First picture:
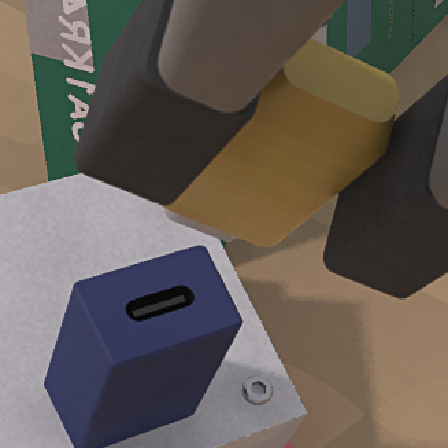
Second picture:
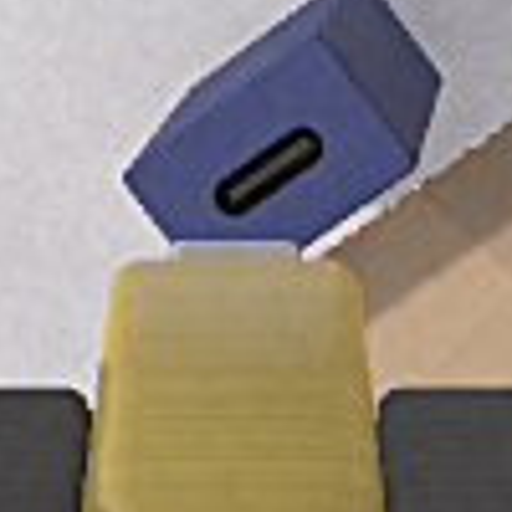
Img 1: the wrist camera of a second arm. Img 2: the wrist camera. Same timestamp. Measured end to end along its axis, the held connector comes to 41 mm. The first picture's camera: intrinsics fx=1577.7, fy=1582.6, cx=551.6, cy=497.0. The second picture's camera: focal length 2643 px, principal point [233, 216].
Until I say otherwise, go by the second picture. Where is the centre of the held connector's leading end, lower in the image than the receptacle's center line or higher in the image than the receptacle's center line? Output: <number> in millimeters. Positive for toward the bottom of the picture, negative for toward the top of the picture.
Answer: 0.4
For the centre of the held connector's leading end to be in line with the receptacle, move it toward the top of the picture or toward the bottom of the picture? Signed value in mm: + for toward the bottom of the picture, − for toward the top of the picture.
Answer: -0.4
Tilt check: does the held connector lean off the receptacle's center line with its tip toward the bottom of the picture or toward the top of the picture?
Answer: Up
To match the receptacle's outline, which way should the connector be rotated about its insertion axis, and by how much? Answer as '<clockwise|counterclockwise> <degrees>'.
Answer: counterclockwise 38
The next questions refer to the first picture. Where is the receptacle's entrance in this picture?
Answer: [160, 303]
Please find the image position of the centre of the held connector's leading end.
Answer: [200, 221]
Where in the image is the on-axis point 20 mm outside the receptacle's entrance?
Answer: [193, 224]
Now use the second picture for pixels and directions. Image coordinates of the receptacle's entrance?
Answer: [268, 171]
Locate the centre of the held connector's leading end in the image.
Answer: [233, 258]
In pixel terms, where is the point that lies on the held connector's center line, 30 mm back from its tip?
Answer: [233, 500]
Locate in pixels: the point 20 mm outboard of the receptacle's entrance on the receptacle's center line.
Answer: [228, 245]
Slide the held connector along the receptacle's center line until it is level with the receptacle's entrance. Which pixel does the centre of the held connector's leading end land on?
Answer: [275, 177]
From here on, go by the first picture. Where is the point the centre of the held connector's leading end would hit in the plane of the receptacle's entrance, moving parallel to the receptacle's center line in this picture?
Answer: [163, 307]
